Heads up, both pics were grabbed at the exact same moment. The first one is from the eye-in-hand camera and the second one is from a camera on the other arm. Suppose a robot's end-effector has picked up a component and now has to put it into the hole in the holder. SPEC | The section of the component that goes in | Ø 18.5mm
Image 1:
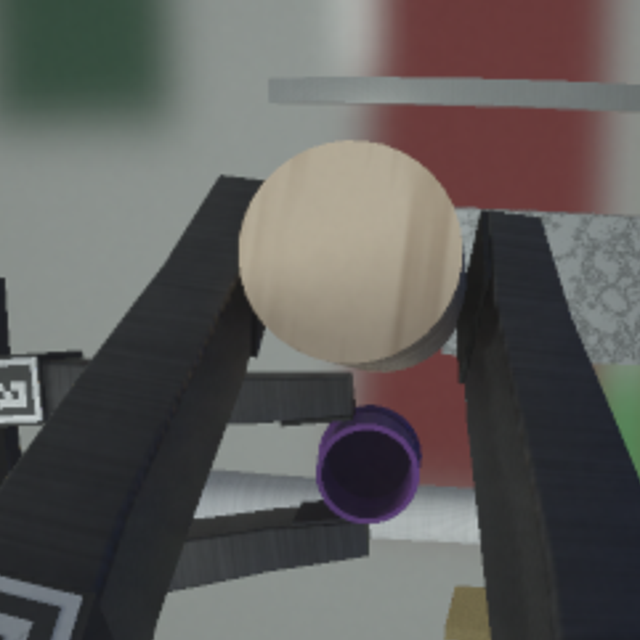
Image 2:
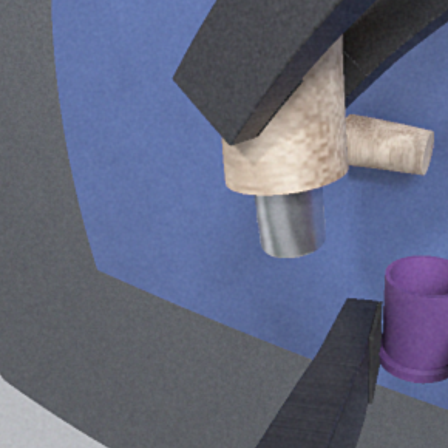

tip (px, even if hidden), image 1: [388, 293]
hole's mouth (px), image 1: [367, 474]
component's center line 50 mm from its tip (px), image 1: [366, 269]
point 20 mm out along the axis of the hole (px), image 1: [364, 494]
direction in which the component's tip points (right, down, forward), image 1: [0.03, 0.13, 0.99]
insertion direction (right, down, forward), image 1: [-0.04, 0.10, 0.99]
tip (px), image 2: [293, 242]
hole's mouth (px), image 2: [428, 275]
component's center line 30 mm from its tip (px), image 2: [284, 138]
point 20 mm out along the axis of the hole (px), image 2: [437, 202]
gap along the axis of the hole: 1.7 mm
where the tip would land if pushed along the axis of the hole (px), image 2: [293, 247]
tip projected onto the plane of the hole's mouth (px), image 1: [388, 294]
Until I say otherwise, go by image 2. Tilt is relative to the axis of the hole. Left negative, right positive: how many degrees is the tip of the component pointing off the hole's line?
3°
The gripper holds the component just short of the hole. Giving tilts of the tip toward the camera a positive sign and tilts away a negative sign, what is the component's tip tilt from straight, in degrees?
-3°
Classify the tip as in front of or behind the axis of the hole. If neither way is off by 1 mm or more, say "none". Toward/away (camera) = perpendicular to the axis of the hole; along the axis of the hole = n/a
behind
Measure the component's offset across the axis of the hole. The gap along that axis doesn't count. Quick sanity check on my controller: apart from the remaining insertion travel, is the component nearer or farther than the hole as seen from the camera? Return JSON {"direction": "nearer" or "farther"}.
{"direction": "farther"}
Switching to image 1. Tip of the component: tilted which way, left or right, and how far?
4° to the right
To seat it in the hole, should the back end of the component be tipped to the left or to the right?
right
